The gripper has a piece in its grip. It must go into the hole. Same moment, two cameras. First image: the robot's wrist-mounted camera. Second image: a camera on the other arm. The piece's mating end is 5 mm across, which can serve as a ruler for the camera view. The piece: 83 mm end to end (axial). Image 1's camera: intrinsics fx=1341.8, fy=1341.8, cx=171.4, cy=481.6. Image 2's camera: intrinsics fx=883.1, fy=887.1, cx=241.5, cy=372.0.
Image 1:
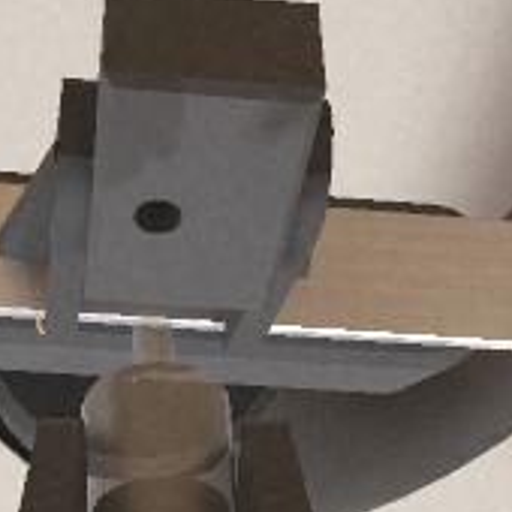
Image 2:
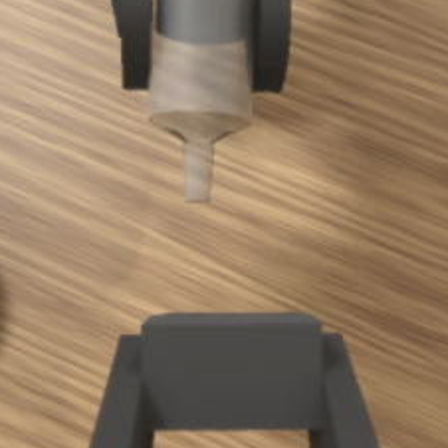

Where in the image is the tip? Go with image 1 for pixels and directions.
[151, 321]
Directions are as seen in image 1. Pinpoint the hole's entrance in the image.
[157, 217]
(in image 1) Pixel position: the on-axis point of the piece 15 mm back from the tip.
[157, 427]
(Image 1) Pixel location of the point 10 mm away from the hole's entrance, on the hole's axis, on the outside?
[157, 278]
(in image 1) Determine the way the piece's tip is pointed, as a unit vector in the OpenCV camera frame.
[-0.05, -0.84, 0.54]
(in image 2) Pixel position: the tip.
[197, 201]
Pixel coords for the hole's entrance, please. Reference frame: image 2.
[202, 313]
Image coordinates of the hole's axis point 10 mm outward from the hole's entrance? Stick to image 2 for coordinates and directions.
[202, 249]
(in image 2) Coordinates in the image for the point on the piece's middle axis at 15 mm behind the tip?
[200, 104]
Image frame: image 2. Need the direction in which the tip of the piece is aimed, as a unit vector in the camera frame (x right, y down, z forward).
[-0.03, 1.00, 0.07]
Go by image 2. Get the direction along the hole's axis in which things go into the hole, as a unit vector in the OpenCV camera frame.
[0.01, 1.00, 0.08]
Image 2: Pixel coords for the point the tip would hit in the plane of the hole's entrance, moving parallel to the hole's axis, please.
[198, 313]
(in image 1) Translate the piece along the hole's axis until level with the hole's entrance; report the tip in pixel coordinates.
[152, 209]
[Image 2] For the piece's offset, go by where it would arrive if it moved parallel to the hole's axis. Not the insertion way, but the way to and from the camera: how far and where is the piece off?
1.2 mm too far from the camera
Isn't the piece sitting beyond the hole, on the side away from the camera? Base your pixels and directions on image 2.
Yes
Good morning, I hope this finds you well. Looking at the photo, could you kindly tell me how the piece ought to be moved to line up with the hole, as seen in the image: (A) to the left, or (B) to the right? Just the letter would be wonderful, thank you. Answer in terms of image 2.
B
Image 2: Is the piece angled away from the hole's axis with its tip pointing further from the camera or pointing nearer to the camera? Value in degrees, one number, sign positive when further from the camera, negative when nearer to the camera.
-0.2
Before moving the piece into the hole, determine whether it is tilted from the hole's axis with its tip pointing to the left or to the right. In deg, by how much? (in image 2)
2.4° left
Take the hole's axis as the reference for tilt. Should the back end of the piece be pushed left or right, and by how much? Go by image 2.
Left, 2.4°
